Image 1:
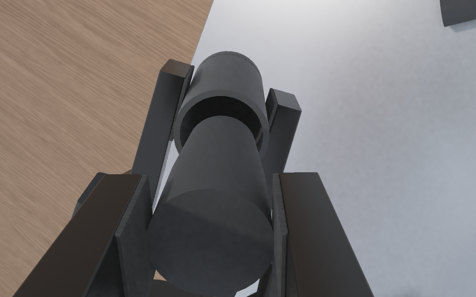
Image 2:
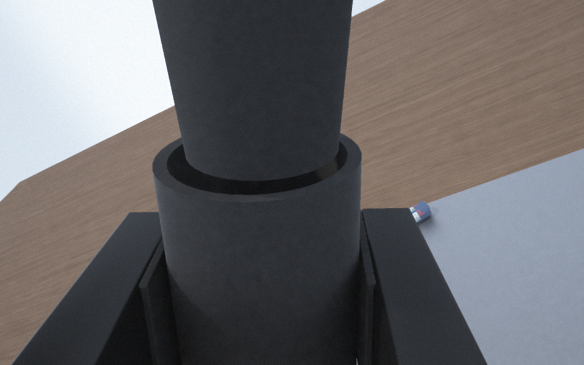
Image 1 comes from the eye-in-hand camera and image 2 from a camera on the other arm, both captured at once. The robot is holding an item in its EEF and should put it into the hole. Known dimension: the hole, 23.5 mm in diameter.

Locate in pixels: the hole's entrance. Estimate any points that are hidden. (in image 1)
[221, 136]
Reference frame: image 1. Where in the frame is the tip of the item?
[221, 147]
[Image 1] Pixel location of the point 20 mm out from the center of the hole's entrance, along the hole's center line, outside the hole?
[217, 166]
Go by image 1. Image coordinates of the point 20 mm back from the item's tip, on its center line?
[217, 181]
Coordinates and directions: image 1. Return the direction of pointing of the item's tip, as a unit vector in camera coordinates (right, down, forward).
[0.01, -0.40, 0.91]
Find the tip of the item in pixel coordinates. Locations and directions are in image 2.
[262, 147]
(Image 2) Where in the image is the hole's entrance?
[257, 154]
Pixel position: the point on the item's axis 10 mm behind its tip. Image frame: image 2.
[257, 68]
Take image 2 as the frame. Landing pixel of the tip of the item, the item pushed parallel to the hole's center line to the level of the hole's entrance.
[263, 162]
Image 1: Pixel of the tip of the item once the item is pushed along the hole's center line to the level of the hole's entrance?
[222, 144]
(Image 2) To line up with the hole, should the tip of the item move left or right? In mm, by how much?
1 mm left
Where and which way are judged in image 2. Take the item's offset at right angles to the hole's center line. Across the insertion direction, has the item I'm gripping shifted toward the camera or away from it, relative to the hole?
It has shifted toward the camera.
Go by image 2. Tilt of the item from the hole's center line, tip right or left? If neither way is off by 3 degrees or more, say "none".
none
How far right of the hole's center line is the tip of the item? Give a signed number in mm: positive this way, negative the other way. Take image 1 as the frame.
1
